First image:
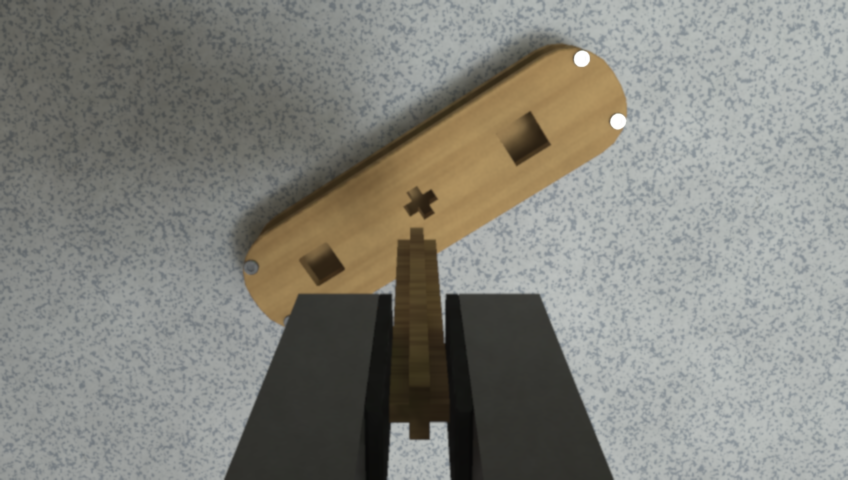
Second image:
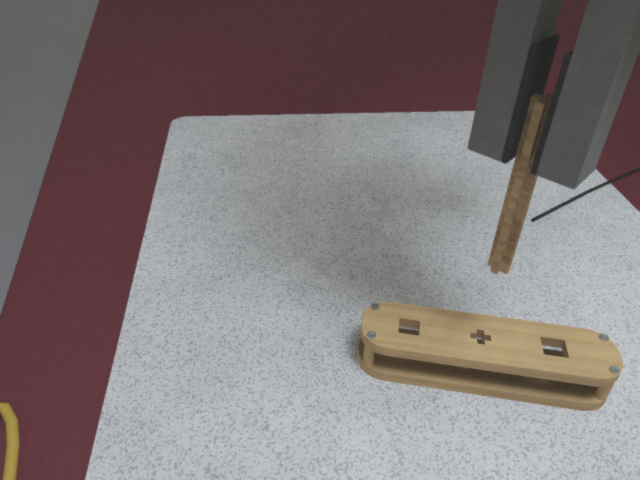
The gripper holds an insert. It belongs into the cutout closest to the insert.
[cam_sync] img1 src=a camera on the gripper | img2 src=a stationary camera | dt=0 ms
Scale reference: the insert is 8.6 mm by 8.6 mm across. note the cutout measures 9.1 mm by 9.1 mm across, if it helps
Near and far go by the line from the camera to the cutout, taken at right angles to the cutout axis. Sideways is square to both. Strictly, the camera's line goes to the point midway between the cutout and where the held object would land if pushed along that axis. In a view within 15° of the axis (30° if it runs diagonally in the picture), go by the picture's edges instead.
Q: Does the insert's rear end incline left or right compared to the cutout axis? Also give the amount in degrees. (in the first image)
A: 0 degrees
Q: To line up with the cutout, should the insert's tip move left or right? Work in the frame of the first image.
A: right
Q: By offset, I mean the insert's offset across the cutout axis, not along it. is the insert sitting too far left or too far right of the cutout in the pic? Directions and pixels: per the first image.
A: too far left
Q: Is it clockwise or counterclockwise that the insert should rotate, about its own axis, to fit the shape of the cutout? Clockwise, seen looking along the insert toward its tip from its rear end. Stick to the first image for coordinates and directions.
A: counterclockwise
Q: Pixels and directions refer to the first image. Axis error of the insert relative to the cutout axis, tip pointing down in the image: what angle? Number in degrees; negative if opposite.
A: -2
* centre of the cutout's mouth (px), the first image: (420, 202)
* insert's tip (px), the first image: (416, 245)
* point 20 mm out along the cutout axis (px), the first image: (420, 222)
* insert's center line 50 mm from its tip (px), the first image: (418, 340)
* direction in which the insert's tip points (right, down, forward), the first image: [-0.01, -0.31, 0.95]
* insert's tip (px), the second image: (498, 267)
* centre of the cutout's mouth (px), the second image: (480, 336)
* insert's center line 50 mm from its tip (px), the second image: (527, 162)
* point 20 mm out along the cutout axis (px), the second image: (490, 304)
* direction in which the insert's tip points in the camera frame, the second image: [-0.01, 0.78, 0.63]
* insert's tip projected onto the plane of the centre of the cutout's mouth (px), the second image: (478, 335)
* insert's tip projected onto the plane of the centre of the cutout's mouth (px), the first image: (417, 203)
